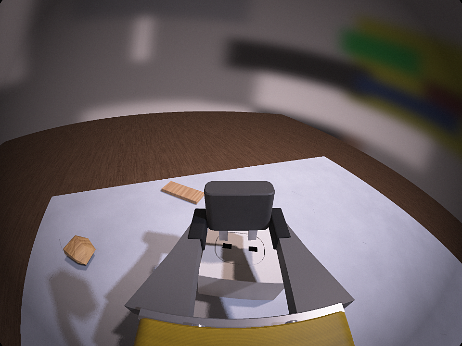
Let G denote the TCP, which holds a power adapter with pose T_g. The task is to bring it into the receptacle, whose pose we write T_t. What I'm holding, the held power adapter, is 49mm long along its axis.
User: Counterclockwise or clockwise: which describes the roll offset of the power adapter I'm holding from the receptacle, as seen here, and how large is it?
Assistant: Counterclockwise, 4°.
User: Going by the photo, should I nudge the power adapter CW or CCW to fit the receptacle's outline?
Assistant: Nudge it 4° CW.
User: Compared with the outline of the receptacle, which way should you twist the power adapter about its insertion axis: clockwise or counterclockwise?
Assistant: Twist it clockwise.
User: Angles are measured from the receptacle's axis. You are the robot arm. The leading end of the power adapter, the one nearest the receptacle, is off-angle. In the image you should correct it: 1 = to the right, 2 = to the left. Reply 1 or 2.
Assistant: 2
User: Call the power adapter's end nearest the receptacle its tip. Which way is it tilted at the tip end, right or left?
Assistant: right
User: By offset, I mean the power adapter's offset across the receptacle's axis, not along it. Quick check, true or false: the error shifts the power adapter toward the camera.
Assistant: True
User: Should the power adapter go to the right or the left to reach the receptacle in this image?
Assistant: The right
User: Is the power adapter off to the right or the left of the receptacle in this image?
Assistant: The left
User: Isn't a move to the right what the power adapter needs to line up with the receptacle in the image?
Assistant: Yes
